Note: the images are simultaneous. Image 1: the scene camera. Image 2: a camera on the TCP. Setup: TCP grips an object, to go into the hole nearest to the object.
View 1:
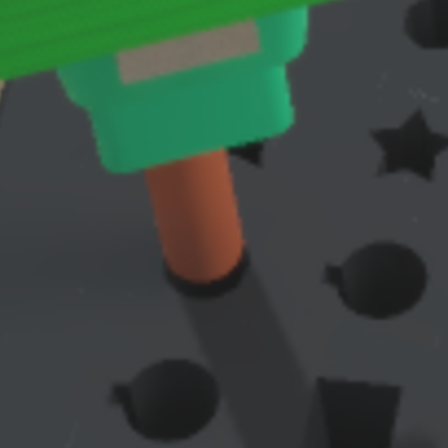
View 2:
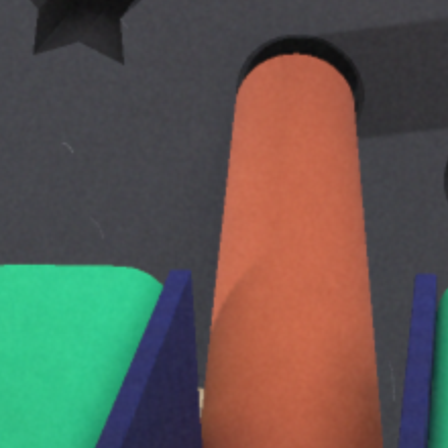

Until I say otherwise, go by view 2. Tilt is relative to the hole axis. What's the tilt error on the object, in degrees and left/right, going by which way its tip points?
6.7° left
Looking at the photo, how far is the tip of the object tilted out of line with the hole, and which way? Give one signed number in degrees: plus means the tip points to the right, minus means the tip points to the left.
-6.7°
